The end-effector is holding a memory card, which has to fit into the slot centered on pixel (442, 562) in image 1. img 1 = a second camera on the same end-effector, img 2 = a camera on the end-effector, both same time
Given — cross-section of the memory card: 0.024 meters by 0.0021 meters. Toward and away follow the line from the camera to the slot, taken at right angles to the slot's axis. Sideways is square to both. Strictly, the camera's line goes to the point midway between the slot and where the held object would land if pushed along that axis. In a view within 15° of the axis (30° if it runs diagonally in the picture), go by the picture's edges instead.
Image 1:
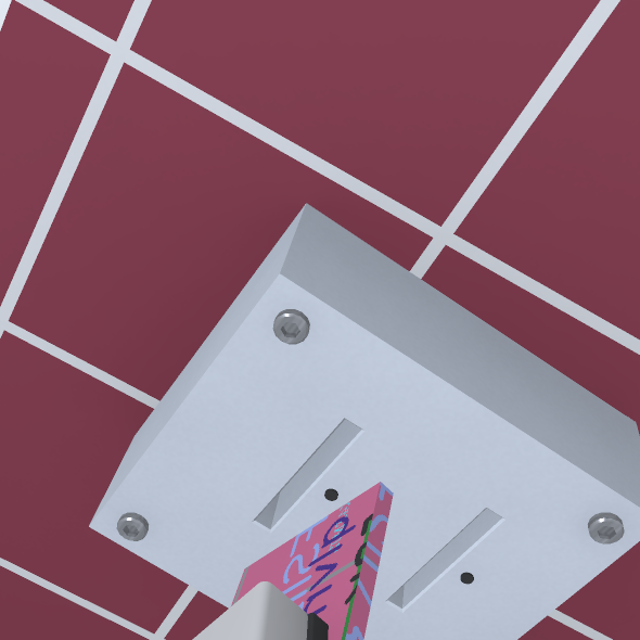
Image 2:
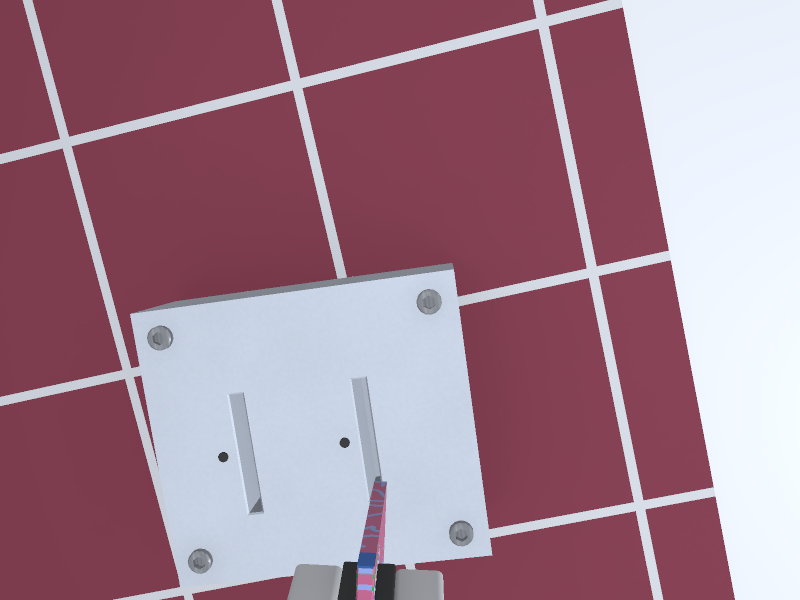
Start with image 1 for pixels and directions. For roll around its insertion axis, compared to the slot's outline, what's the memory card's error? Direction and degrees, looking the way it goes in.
Clockwise 10°
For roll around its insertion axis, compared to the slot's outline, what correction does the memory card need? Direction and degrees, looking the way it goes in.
Counterclockwise 10°
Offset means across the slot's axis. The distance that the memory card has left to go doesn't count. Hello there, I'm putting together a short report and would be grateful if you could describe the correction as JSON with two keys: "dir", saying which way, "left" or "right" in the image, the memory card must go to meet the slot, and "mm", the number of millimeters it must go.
{"dir": "right", "mm": 17}
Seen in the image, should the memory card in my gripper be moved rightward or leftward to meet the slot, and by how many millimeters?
Rightward, 17 mm
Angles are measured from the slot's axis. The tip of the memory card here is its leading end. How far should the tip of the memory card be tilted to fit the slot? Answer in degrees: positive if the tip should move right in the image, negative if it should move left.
-4°
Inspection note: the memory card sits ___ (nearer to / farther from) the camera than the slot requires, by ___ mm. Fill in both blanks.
Nearer to, 25 mm
